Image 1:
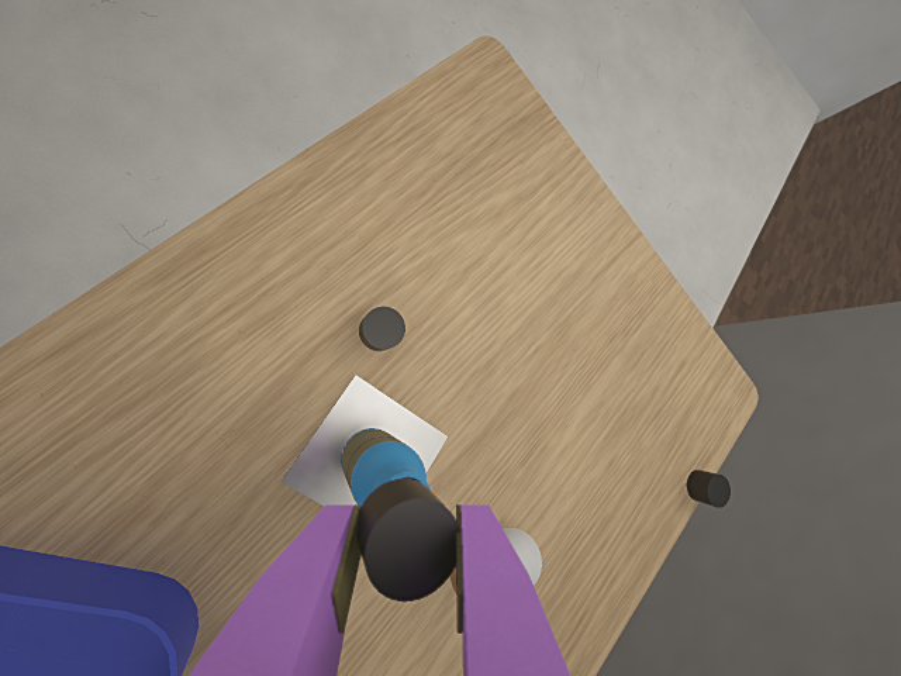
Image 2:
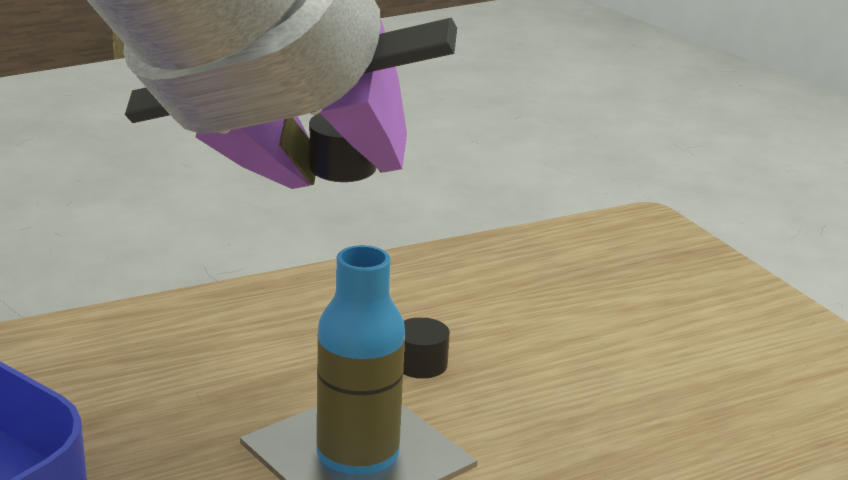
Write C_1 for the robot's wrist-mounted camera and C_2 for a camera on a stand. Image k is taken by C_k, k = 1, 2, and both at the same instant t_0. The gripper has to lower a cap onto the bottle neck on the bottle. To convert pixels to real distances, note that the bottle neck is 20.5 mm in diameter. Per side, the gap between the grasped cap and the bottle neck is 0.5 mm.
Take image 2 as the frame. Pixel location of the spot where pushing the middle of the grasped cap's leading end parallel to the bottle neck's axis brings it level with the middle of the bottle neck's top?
(341, 247)

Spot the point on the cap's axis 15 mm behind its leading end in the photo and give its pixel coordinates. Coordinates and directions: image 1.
(411, 544)

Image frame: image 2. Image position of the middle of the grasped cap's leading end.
(343, 167)

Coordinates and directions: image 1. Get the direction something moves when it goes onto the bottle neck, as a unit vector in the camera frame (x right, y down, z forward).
[-0.34, 0.10, 0.93]

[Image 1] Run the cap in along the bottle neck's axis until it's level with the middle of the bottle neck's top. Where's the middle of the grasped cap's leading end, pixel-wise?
(379, 491)

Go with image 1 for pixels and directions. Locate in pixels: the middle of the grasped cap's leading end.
(398, 521)

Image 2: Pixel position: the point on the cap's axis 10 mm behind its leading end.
(343, 143)

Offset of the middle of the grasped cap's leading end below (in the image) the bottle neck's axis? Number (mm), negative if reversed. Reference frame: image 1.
-4

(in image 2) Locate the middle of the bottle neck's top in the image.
(363, 256)

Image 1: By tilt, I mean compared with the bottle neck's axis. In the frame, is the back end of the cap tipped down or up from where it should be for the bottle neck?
down

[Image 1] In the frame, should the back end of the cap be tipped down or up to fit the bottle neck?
up

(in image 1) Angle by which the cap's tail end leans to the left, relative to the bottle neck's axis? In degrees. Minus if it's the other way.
0

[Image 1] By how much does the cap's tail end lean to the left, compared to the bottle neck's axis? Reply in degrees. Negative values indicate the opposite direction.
0

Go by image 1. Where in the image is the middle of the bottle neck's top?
(406, 499)
